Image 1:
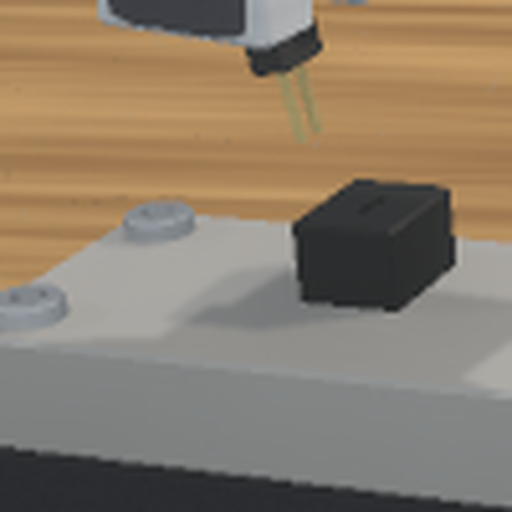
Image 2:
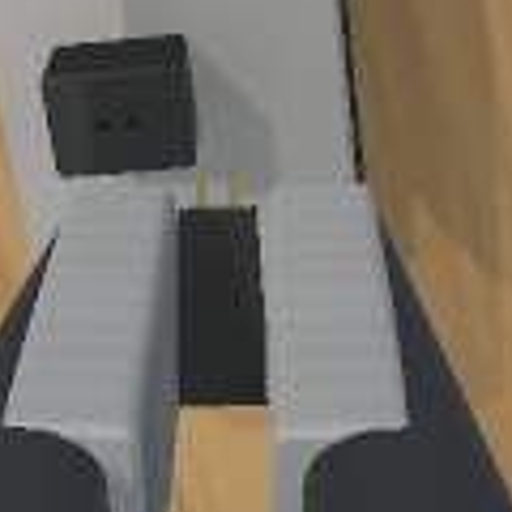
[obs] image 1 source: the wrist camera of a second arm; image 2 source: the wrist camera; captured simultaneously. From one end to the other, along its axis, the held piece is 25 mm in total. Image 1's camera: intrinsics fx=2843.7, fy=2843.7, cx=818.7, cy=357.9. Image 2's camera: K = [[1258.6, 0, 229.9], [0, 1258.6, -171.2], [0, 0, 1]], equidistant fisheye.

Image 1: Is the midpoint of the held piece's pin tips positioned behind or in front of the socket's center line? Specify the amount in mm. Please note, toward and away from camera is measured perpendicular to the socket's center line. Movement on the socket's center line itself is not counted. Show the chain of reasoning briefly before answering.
Image 1: tip at (310, 137), socket at (371, 204)
Image 2: tip at (216, 168), socket at (117, 125)
Let g be the gap along the axis, d the offset away from image 1's camera, and s the offset to the right in image 1
s ≈ -4.8 mm
In image 1 it looks 6.4 mm out along the axis: 0.94 g + 0.33 d = 6.4
In image 2 it looks 8.6 mm across the axis (right is positive): -0.65 d - 0.76 s = 8.6
Solving: g = 9.5 mm, d = -7.6 mm
Answer: In front, 7.6 mm
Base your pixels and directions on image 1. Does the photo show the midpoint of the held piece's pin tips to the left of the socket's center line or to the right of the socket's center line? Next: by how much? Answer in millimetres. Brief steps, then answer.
Tip at (310, 137), socket at (371, 204)
Gap along the axis ≈ 9.4 mm
Pushed straight in, it lands at (321, 237)
Its miss has a component of 53.3 px to the left
Scale that way ≈ 11.1 px/mm
Offset = 53.3 / 11.1 = 4.8 mm
Answer: Left, 4.8 mm
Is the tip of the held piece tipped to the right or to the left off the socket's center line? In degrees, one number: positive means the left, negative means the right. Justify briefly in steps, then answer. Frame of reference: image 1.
Tip at (310, 137)
10 mm back along its center line: (278, 30)
If it were straight, that would be at (297, 28)
The difference has a component of 19.1 px to the left
At about 11.63 px/mm, that's 19.1 / 11.63 = 1.6 mm
Its back end leans asin(1.6 / 10) = 9° that way, so its tip points to the right
Answer: -9
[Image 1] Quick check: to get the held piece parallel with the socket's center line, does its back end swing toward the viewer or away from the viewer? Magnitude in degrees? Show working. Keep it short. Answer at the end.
If it were straight, the held piece would be seen about 72° from end-on
It's seen about 76° from end-on
Its back end leans 76 - 72 = 4° away from the viewer, so its tip points toward the viewer
Answer: Toward, 4°
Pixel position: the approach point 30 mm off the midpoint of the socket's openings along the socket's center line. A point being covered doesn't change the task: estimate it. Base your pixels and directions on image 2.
(77, 314)
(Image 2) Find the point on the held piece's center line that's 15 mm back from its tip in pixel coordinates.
(220, 293)
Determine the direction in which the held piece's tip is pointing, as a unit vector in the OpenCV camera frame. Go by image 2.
[-0.03, -0.38, 0.92]
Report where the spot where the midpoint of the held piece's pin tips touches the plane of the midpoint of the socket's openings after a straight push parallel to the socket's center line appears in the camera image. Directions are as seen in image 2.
(218, 119)
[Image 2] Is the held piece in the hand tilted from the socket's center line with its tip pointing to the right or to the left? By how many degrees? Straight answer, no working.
Left, 4°
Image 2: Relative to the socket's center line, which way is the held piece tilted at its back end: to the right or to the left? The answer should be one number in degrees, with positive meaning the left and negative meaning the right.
-4
